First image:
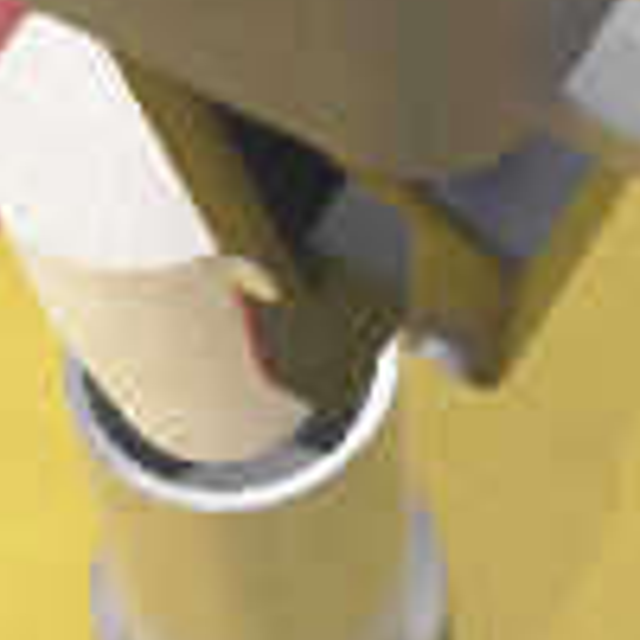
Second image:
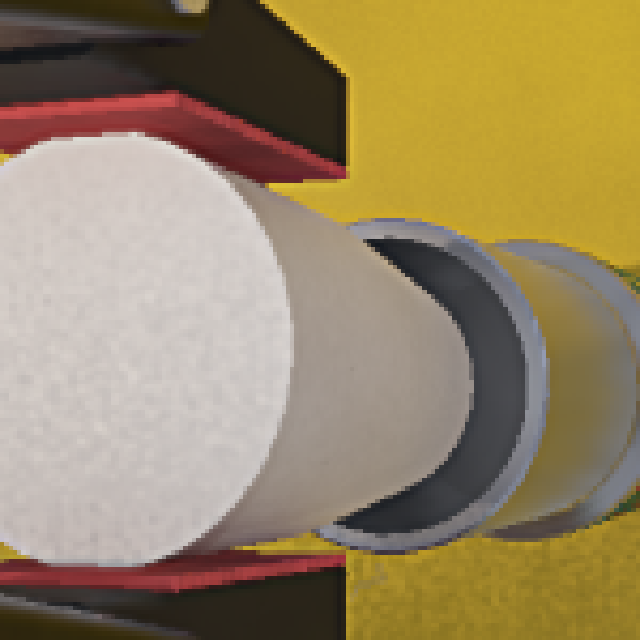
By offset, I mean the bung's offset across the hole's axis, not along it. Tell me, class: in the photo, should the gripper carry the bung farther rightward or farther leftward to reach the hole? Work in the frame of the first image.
It should carry it farther rightward.

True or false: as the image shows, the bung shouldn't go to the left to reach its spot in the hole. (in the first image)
True

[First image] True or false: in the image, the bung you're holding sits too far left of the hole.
True

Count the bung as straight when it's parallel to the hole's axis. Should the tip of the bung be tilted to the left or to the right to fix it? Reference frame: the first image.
The tip should be tilted to the left.

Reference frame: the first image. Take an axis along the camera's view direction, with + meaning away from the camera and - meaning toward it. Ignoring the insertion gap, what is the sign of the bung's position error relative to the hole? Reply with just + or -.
-
